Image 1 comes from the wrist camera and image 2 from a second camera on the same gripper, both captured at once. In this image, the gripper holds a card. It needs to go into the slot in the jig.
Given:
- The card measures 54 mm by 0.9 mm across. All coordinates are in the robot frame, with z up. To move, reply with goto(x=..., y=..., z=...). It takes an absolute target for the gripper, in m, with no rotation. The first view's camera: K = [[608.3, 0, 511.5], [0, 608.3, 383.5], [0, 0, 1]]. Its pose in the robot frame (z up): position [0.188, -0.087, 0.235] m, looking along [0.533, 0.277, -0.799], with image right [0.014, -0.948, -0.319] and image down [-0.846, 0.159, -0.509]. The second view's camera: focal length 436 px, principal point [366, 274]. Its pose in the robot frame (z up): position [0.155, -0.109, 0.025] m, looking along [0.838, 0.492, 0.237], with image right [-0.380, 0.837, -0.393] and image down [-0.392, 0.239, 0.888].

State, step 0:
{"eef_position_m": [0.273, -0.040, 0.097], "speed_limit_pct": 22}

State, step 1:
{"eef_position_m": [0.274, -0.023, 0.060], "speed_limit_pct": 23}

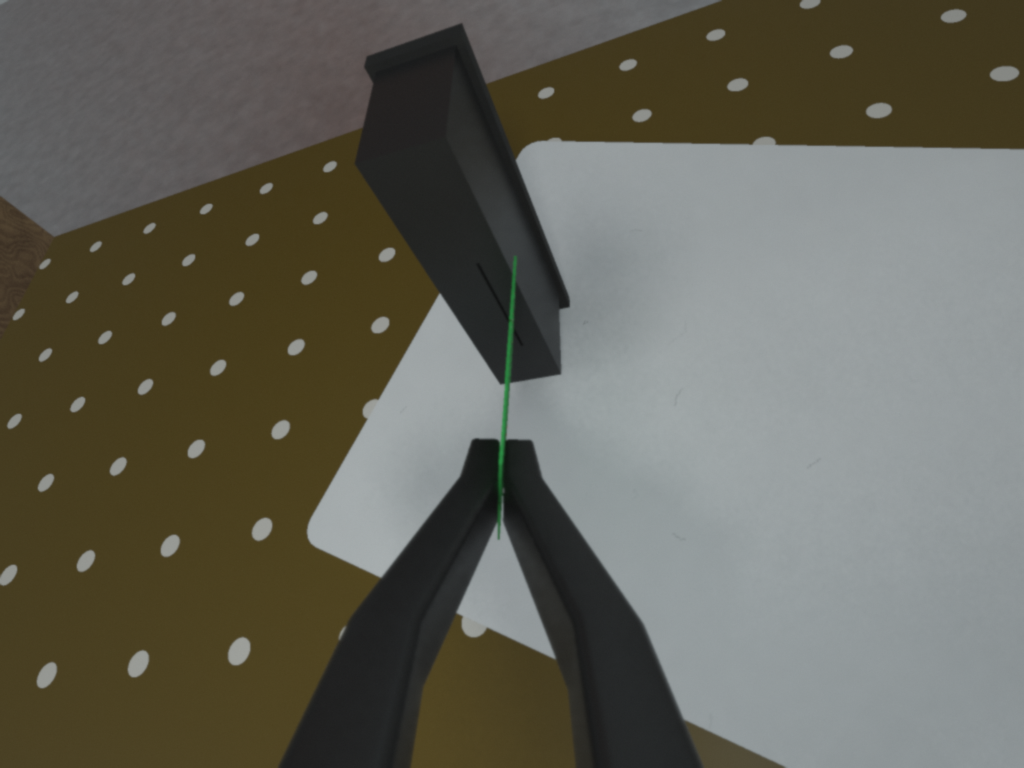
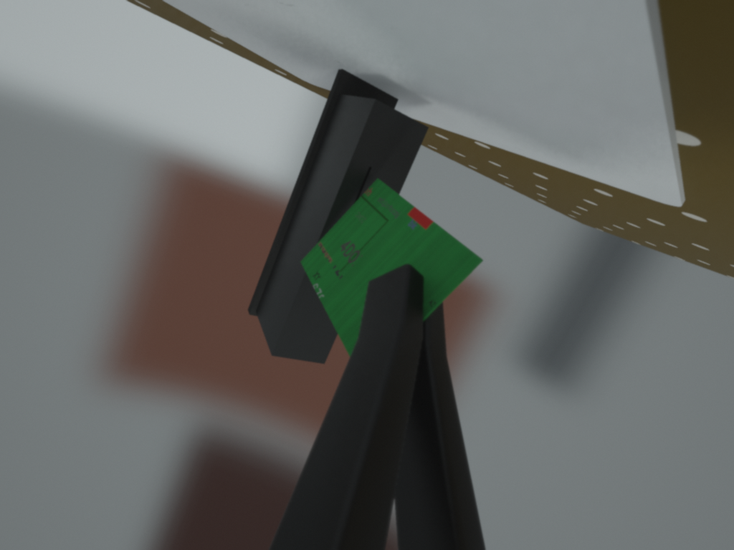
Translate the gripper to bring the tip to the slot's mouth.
goto(x=0.276, y=-0.018, z=0.058)
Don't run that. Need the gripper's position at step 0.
[0.273, -0.040, 0.097]
